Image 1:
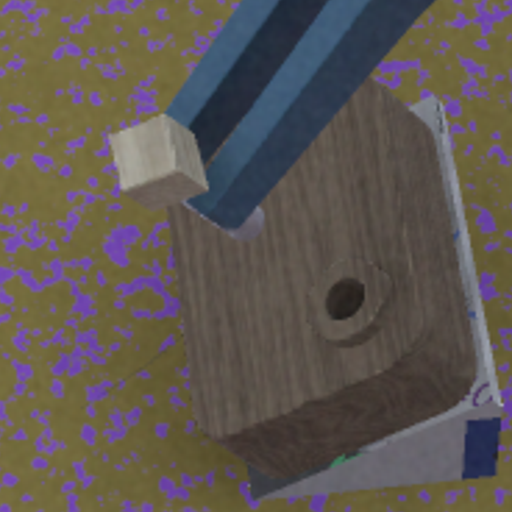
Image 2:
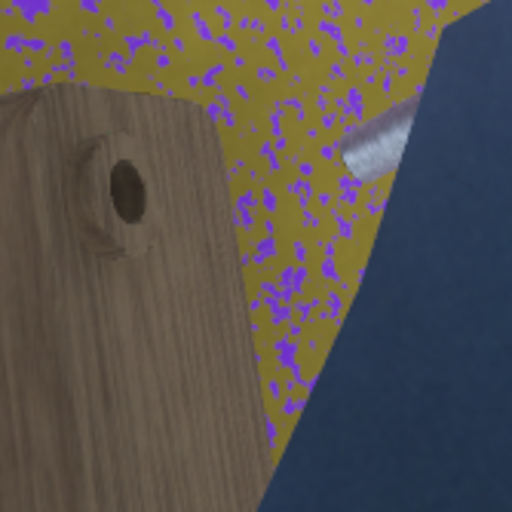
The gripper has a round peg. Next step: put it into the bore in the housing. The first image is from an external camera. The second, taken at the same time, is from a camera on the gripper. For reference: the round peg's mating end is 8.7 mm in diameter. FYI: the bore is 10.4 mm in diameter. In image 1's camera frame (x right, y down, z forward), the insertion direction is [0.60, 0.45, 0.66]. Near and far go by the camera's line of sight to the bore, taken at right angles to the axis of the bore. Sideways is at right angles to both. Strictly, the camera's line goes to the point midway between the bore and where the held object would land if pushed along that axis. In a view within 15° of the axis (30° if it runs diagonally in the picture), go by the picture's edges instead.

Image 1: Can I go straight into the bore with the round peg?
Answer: Not yet. Swing the round peg's rear end 18° away from the camera, pivoting on its tip. Move the round peg 2.2 mm towards the camera. Then push it straight in.
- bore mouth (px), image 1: (344, 297)
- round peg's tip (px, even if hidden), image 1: (247, 222)
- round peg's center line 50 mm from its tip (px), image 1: (157, 162)
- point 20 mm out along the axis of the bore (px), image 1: (296, 260)
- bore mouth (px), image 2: (130, 192)
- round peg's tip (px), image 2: (353, 160)
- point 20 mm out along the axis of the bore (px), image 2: (244, 169)
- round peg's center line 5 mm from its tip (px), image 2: (379, 146)
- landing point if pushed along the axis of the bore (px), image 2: (135, 203)
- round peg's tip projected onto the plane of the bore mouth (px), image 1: (338, 293)

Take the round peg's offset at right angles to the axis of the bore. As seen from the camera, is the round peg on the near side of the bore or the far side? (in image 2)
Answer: far

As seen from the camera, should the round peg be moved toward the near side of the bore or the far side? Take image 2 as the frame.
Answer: near
